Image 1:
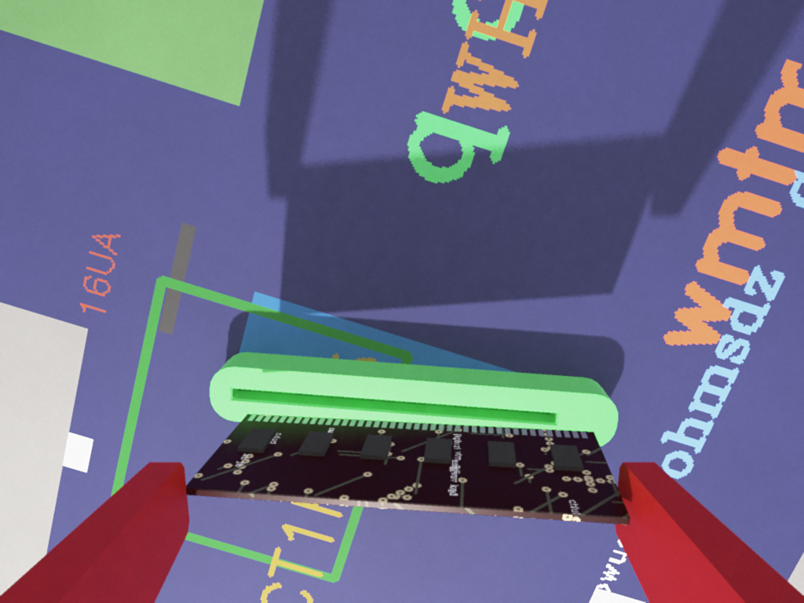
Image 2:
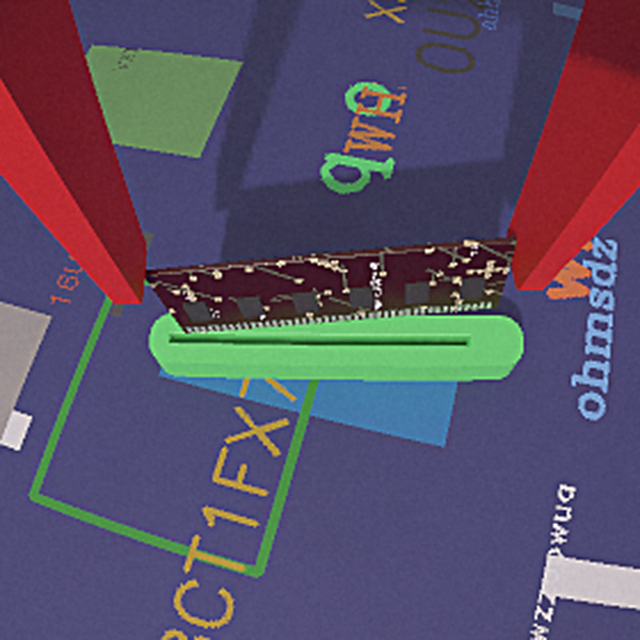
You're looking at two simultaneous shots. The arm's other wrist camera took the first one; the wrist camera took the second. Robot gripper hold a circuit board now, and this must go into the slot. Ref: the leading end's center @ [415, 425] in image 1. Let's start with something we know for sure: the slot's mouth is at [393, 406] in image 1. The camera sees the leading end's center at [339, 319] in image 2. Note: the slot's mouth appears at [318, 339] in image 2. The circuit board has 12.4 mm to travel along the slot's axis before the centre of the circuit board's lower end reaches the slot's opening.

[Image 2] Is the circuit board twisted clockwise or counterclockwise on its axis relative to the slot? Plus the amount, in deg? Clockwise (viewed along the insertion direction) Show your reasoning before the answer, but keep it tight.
Across its leading end, its midline runs from [192, 330] to [489, 305]
Matched to the slot, that would run from [193, 321] to [490, 315]
So it's rolled about 4° counterclockwise
So: 4 degrees counterclockwise

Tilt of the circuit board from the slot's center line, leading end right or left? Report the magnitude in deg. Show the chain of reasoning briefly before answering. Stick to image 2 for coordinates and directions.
Leading end at [339, 319]
30 mm back along its center line: [329, 267]
If it were straight, that would be at [339, 266]
The difference has a component of 10.1 px left
At about 4.31 px/mm, that's 10.1 / 4.31 = 2.3 mm
Its tail end leans asin(2.3 / 30) = 4° that way, so its leading end points right
So: 4 degrees right

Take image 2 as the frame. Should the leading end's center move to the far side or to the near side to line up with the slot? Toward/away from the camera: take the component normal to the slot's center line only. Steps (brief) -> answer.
Image 2: leading end at [339, 319], slot at [318, 339]
Image 1: leading end at [415, 425], slot at [393, 406]
Let g be the gap along the axis, d the offset away from image 2's camera, and s the offset to the right in image 2
s ≈ 6.1 mm
In image 2 it looks 5.1 mm out along the axis: 0.38 g + 0.92 d - 0.04 s = 5.1
In image 1 it looks 3.9 mm out along the axis: 0.41 g - 0.91 d - 0.1 s = 3.9
Solving: g = 12.5 mm, d = 0.7 mm
So: near side

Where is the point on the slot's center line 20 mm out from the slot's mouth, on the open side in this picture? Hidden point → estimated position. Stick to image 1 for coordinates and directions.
[389, 440]

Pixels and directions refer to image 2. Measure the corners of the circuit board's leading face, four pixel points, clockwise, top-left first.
[192, 328], [489, 303], [490, 308], [192, 333]

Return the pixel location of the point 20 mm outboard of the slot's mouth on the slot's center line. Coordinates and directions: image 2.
[316, 310]

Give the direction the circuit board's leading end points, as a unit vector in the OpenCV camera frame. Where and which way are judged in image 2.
[0.13, 0.44, 0.89]

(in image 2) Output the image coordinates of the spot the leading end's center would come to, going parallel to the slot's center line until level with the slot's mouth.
[339, 336]

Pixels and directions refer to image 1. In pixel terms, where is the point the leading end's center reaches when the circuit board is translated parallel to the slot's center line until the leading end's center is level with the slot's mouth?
[415, 404]
